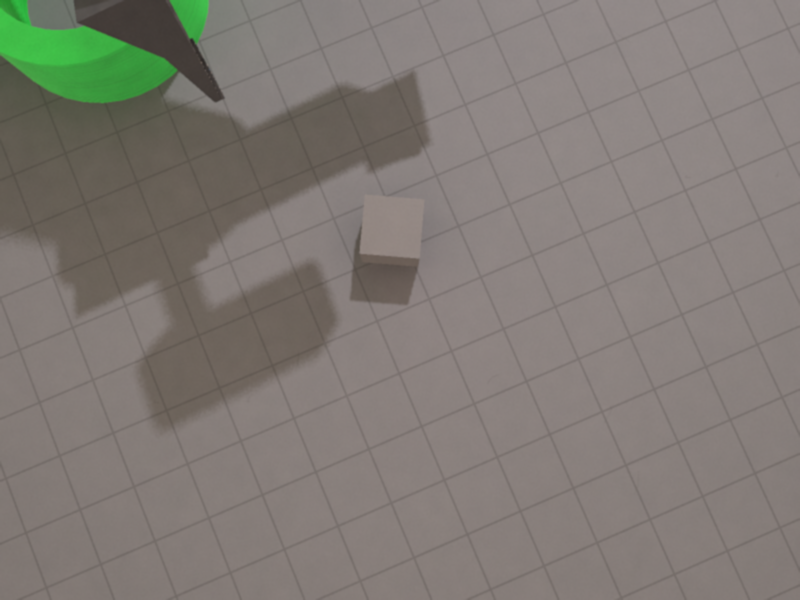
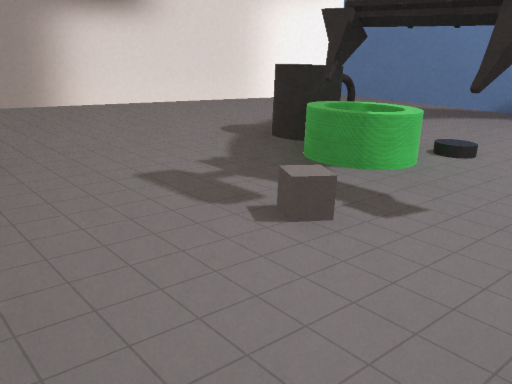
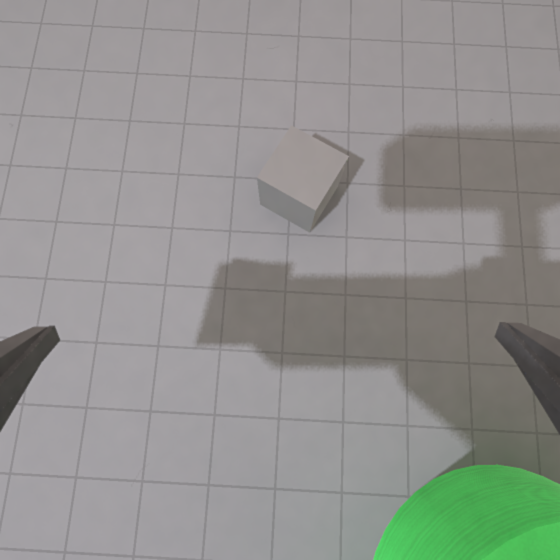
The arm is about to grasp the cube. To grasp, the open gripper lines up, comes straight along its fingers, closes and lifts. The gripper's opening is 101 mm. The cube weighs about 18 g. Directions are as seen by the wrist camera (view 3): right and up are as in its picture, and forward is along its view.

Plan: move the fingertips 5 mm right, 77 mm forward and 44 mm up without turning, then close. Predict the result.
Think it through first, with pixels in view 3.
Open fingertips: [177, 209] and [402, 208]
Their height above the table: 10 mm
Way in: clear.
The fingers overlap it by 15 mm from their tips.
They meet a corner or a slope.
That's too steep for friction to hold.
Answer: It slips out as the fingers close.
